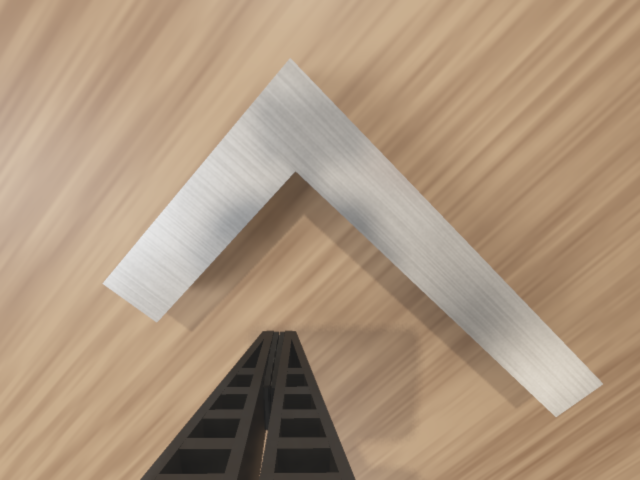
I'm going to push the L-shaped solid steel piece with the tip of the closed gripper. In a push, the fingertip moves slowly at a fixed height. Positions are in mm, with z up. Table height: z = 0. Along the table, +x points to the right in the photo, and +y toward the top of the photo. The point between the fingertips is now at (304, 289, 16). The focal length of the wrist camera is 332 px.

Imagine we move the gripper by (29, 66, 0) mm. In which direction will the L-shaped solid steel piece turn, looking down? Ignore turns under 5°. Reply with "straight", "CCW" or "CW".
CW

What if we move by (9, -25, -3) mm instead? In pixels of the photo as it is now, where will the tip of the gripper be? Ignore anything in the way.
(310, 406)

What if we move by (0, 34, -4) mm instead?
(277, 243)

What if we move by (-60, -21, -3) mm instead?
(106, 400)

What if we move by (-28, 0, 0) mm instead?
(190, 350)
